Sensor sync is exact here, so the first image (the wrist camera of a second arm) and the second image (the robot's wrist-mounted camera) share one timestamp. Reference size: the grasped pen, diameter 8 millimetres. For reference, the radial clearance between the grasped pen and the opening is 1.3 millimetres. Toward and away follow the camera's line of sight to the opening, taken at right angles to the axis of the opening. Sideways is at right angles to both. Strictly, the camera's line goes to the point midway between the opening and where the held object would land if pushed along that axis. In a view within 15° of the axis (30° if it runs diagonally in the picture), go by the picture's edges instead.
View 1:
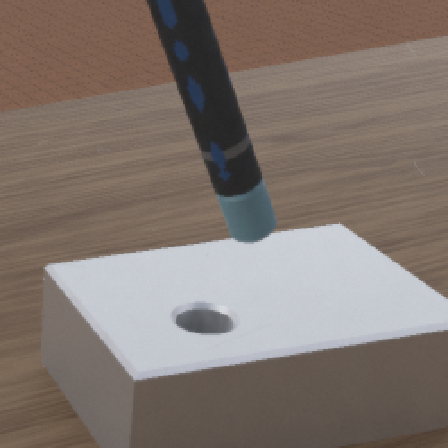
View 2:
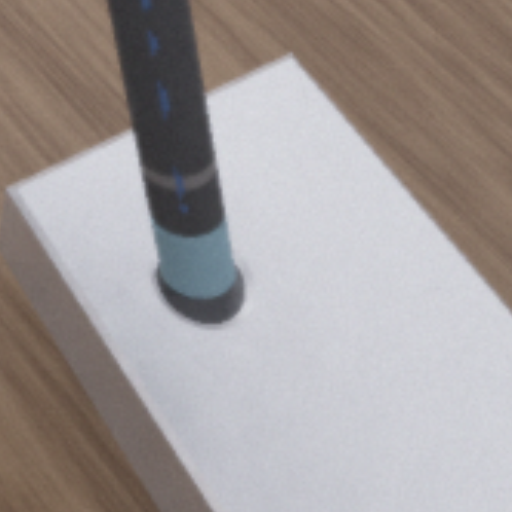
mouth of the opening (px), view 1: (205, 317)
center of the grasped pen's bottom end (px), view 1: (255, 231)
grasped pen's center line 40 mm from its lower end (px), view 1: (185, 29)
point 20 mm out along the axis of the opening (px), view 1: (215, 218)
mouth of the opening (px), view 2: (201, 278)
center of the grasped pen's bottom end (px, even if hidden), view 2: (198, 275)
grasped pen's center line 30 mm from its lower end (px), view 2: (162, 79)
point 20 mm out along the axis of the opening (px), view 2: (229, 219)
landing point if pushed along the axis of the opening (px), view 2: (173, 330)
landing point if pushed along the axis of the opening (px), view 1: (242, 333)
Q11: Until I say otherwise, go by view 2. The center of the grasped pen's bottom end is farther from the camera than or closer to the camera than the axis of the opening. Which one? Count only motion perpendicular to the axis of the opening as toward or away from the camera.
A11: closer
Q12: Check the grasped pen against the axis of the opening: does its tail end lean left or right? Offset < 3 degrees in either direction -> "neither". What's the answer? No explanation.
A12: left
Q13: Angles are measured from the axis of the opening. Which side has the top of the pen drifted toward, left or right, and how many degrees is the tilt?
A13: Left, 21°
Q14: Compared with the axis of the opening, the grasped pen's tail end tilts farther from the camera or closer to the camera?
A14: farther
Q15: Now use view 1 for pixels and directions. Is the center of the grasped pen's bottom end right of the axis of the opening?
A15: yes
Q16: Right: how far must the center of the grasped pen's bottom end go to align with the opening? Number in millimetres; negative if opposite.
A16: -6.8
